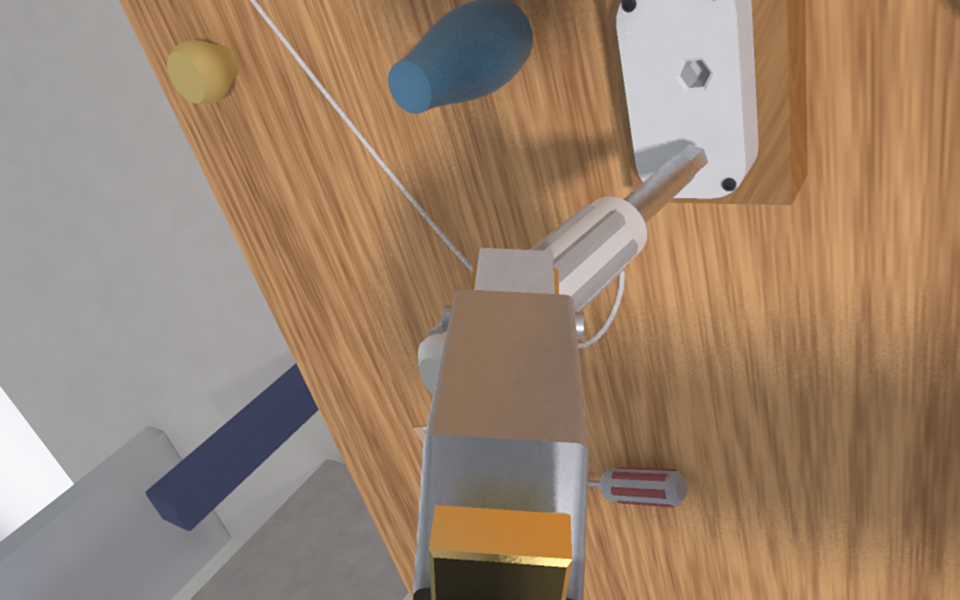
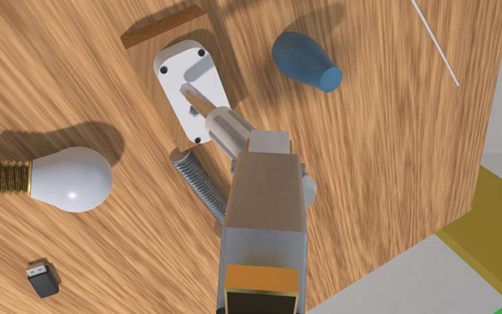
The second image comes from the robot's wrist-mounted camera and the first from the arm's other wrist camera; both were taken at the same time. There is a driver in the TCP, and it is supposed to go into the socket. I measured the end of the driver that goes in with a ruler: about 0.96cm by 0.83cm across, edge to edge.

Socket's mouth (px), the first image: (693, 75)
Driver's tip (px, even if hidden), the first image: (695, 157)
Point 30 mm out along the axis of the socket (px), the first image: (660, 109)
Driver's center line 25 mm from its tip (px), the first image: (658, 189)
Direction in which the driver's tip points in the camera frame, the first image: [0.62, -0.51, 0.59]
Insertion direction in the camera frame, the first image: [0.53, -0.54, 0.66]
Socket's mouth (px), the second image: (196, 109)
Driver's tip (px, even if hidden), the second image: (185, 88)
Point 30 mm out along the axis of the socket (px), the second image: (209, 130)
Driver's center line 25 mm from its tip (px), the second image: (201, 104)
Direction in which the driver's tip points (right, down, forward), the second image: [-0.51, -0.50, 0.71]
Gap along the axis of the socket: 9 mm
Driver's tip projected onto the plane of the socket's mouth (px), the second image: (182, 83)
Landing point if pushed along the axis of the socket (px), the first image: (704, 145)

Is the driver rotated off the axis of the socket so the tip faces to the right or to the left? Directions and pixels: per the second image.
Left

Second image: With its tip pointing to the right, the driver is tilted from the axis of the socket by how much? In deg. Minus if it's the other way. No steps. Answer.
-6.9

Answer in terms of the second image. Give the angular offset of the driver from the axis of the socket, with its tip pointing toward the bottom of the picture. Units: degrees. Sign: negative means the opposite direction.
+1.4

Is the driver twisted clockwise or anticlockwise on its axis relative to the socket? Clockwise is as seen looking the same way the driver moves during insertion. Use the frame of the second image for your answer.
Clockwise

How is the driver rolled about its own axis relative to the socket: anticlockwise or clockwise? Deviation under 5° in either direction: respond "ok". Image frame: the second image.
Clockwise

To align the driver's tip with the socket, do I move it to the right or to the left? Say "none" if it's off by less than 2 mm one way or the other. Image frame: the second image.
Right

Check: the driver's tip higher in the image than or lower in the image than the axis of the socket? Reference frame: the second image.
Higher

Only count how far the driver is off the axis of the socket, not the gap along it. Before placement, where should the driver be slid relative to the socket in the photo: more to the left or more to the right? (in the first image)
It should be slid more to the left.

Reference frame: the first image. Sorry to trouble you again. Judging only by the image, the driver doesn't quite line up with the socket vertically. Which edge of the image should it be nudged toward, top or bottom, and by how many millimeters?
Top, 22 mm
